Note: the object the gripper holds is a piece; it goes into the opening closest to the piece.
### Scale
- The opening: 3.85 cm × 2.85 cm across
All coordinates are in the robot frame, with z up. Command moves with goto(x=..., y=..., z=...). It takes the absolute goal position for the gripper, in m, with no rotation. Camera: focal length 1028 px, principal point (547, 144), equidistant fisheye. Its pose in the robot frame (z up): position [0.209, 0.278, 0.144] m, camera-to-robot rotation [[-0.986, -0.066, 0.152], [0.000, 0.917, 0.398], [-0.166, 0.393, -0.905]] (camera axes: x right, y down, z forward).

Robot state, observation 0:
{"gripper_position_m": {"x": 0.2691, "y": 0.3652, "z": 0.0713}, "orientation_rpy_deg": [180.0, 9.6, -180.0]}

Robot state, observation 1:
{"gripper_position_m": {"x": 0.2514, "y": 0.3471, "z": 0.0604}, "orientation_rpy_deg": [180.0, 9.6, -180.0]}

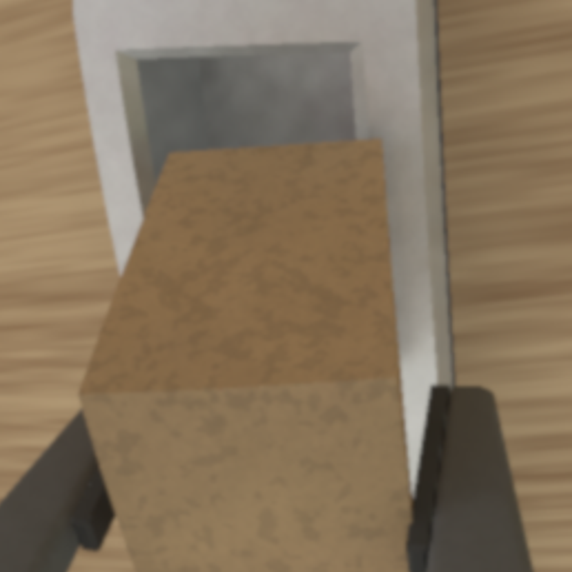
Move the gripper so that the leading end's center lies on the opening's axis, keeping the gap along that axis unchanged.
goto(x=0.2560, y=0.3376, z=0.0614)
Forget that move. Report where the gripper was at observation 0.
{"x": 0.2691, "y": 0.3652, "z": 0.0713}
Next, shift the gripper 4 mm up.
goto(x=0.2514, y=0.3471, z=0.0644)
